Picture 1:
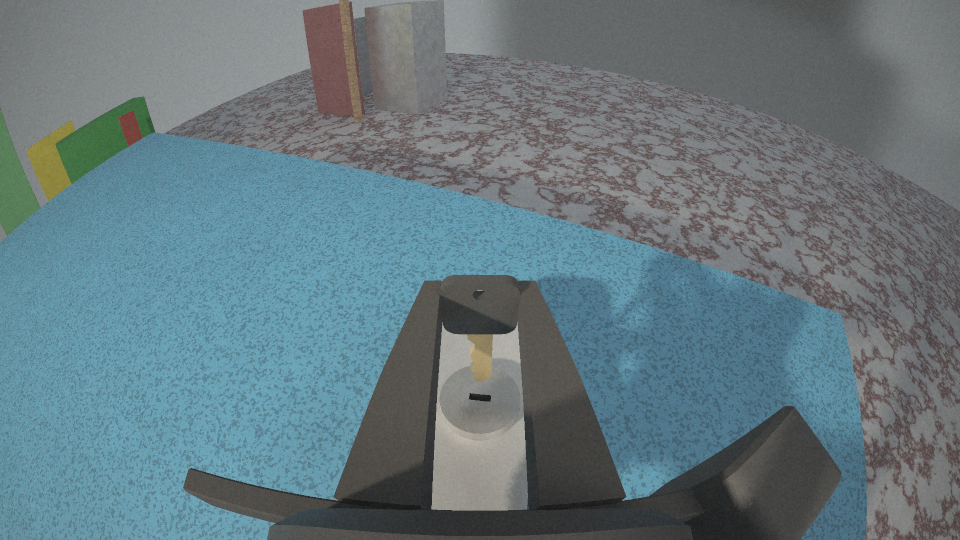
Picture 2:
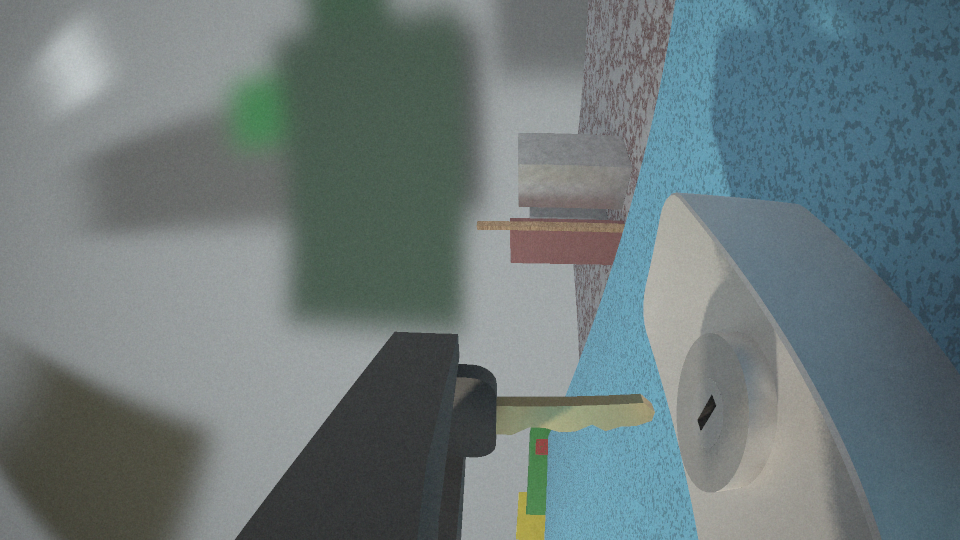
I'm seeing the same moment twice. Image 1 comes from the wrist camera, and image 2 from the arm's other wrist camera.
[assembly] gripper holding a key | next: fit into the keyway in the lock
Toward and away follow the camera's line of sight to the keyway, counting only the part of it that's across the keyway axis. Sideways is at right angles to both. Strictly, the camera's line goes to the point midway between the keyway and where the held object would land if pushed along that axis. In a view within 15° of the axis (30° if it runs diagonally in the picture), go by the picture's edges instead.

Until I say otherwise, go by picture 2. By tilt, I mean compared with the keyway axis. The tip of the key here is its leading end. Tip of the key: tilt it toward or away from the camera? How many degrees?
Toward, 2°
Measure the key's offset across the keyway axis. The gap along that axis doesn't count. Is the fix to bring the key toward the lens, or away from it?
Toward the lens, 0.8 mm.
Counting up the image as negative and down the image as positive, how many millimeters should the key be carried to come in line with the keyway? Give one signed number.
+1.0 mm
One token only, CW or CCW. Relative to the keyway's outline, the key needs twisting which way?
CW
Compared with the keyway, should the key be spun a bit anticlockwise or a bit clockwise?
clockwise
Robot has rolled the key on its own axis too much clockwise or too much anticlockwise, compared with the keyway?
anticlockwise
